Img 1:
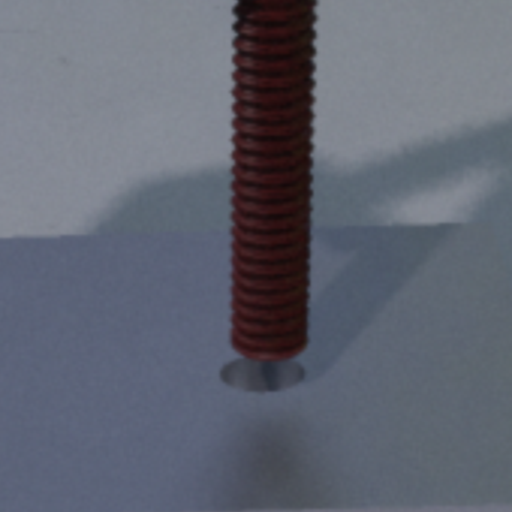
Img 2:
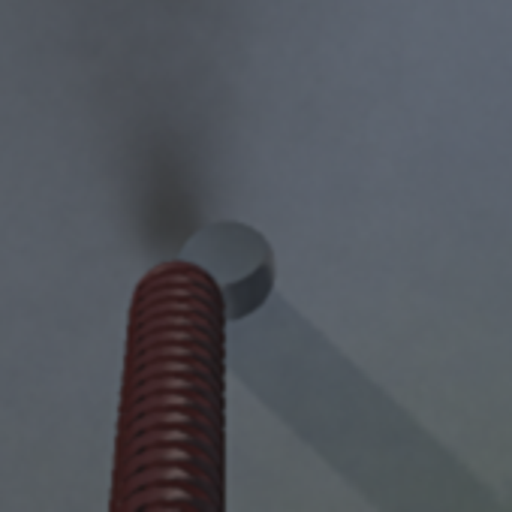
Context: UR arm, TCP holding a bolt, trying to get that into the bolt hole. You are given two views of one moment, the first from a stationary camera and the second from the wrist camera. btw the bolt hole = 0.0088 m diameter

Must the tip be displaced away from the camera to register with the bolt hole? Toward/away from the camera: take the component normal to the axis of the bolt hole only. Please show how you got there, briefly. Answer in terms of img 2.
Img 2: tip at [177, 304], bolt hole at [225, 271]
Img 1: tip at [269, 344], bolt hole at [262, 373]
Let g be the gap along the axis, d the offset away from img 2's camera, and s the offset to the right in img 2
s ≈ -4.3 mm
In img 2 it looks 1.8 mm out along the axis: 0.56 g + 0.83 d + 0.02 s = 1.8
In img 1 it looks 2.9 mm out along the axis: 0.9 g + 0.19 d + 0.39 s = 2.9
Solving: g = 5.4 mm, d = -1.4 mm
Answer: yes
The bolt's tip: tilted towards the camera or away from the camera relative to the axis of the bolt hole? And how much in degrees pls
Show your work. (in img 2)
Tip at [177, 304]
10 mm back along its center line: [172, 397]
If it were straight, that would be at [181, 397]
The difference has a component of 0.7 px towards the camera
At about 13.21 px/mm, that's 0.7 / 13.21 = 0.1 mm
Its tail end leans asin(0.1 / 10) = 1° that way, so its tip points away from the camera
Answer: away, 1°
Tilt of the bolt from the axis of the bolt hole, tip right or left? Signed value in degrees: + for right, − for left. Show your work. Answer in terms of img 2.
Tip at [177, 304]
10 mm back along its center line: [172, 397]
If it were straight, that would be at [181, 397]
The difference has a component of 8.5 px left
At about 13.49 px/mm, that's 8.5 / 13.49 = 0.6 mm
Its tail end leans asin(0.6 / 10) = 3° that way, so its tip points right
Answer: +3
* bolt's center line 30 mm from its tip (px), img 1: [273, 60]
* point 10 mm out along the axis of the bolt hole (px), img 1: [261, 283]
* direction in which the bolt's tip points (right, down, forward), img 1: [0.03, 0.86, 0.51]
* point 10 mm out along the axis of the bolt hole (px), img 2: [234, 355]
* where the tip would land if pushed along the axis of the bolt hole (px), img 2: [175, 262]
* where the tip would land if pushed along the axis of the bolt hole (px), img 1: [269, 392]
